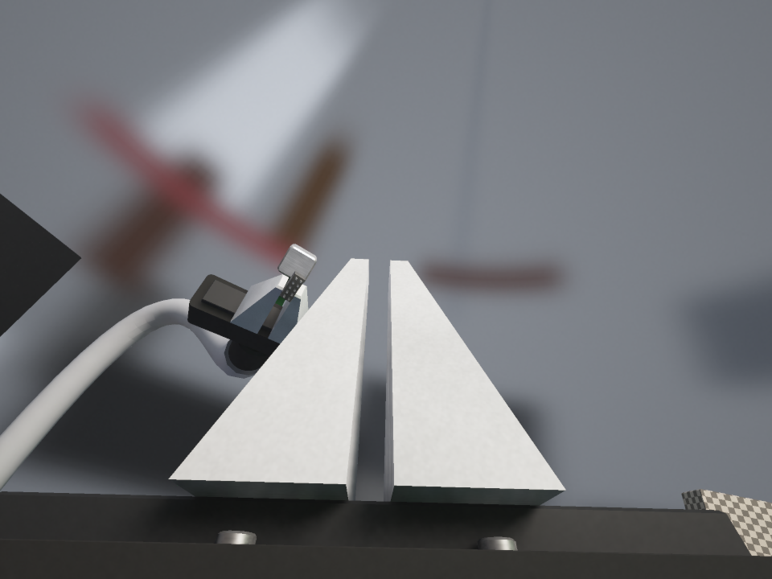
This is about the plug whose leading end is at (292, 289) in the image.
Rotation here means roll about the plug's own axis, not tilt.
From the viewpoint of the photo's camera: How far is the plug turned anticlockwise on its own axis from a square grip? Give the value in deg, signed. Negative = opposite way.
-6
